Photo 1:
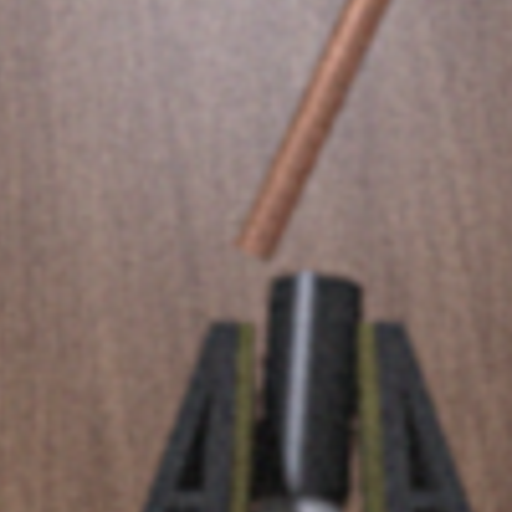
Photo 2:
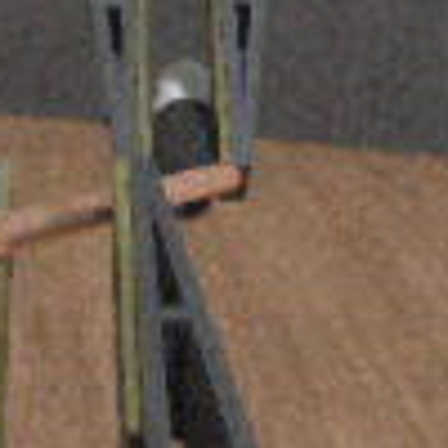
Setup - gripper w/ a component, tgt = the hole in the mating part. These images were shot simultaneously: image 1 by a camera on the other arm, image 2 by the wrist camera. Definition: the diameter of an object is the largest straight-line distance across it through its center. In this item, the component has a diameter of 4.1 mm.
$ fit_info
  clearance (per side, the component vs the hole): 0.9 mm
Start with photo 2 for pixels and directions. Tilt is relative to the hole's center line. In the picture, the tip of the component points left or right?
right

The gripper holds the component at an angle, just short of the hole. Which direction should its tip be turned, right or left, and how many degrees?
Left, 21.5 degrees

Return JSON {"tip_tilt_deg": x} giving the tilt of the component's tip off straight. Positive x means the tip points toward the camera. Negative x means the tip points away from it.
{"tip_tilt_deg": -22.1}

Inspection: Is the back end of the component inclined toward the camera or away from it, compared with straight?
The back end is inclined 22.1° toward the camera.

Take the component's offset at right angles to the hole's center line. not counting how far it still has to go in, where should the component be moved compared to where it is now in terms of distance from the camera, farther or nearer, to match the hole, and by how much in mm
farther, 4.2 mm

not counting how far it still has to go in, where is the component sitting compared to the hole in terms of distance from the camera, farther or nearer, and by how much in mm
nearer, 4.2 mm
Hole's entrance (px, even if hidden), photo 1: (316, 287)
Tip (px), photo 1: (252, 253)
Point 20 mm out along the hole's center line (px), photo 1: (329, 109)
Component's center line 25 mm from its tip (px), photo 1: (355, 27)
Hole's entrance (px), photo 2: (180, 193)
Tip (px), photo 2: (226, 175)
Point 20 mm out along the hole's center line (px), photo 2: (176, 264)
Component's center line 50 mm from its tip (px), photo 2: (71, 217)
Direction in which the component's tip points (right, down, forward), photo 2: [0.47, -0.07, 0.88]
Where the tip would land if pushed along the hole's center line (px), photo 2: (226, 169)
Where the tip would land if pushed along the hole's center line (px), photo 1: (250, 270)

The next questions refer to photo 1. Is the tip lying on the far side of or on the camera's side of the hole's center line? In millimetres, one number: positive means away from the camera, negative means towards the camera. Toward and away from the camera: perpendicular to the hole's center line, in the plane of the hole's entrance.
-3.8

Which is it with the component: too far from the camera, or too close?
Too close to the camera, 3.8 mm.

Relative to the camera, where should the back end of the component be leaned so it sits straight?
Away from the camera

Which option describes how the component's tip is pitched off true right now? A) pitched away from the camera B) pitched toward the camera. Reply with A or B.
A
